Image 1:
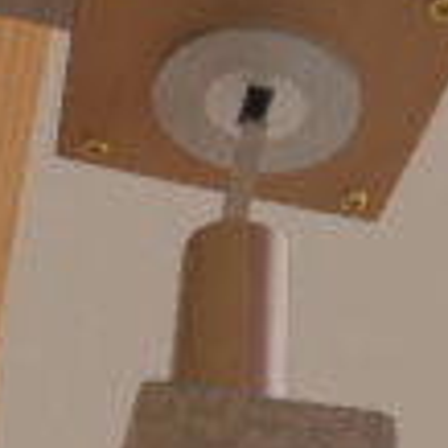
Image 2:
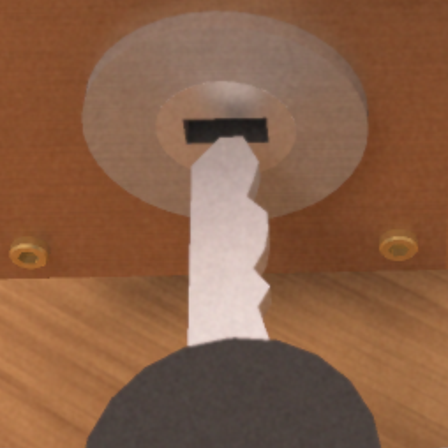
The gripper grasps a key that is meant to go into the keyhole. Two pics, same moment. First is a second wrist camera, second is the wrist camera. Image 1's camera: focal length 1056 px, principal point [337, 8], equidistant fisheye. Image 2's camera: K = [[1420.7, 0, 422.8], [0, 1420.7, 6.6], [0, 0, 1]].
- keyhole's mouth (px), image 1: [255, 106]
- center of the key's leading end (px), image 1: [254, 124]
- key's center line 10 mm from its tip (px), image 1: [240, 186]
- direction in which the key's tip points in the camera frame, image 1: [0.12, -0.68, 0.72]
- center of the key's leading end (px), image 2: [232, 146]
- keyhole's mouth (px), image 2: [226, 130]
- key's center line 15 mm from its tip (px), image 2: [232, 285]
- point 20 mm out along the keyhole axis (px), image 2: [209, 306]
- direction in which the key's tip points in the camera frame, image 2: [-0.09, -0.73, 0.68]
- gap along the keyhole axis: 2.3 mm
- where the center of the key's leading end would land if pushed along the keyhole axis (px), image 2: [233, 128]
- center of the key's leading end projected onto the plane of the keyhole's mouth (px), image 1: [255, 111]
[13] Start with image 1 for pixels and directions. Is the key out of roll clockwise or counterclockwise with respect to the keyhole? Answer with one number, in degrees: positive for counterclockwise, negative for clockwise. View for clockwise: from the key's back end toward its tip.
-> 0
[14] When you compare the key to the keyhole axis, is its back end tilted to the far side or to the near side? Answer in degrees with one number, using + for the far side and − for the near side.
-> 3
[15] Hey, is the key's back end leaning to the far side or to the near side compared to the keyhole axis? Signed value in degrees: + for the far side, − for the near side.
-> 3
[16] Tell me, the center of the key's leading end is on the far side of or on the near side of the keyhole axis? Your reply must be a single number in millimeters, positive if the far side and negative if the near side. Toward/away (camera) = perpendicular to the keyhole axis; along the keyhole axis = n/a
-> 0.8
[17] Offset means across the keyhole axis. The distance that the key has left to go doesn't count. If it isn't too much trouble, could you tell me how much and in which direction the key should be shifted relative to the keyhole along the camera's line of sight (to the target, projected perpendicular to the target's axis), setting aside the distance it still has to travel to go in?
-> 0.8 mm toward the camera
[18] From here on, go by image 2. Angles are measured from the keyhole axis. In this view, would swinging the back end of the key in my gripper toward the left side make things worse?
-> No
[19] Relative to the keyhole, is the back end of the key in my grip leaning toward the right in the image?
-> Yes
